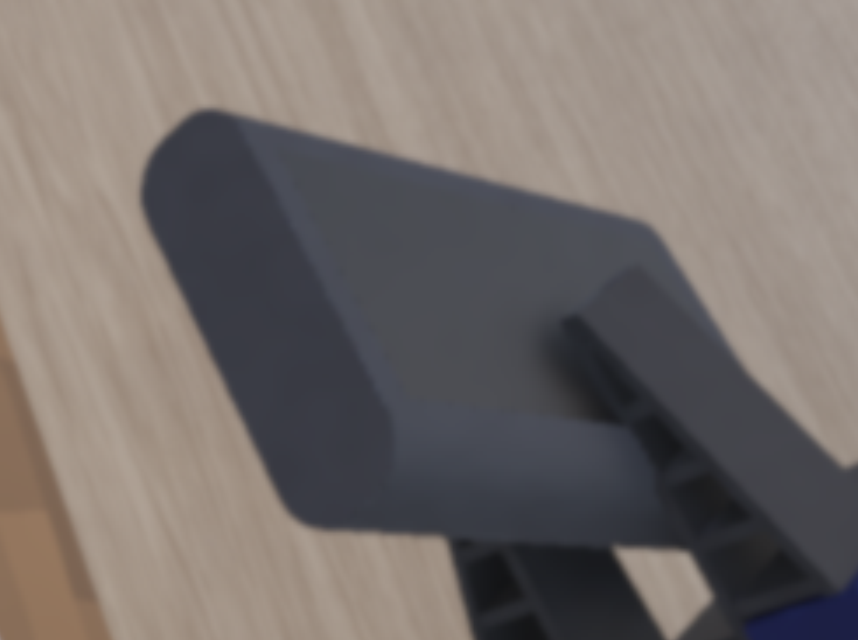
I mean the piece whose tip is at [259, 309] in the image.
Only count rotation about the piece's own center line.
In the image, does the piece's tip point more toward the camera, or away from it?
Toward

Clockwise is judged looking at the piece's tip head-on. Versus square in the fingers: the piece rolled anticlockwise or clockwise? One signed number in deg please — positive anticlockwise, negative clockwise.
+17

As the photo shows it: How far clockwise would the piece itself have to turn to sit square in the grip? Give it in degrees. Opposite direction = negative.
+17

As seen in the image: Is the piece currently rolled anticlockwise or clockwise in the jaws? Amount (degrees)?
Anticlockwise, 17°

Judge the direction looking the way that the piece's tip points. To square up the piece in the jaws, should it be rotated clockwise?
No
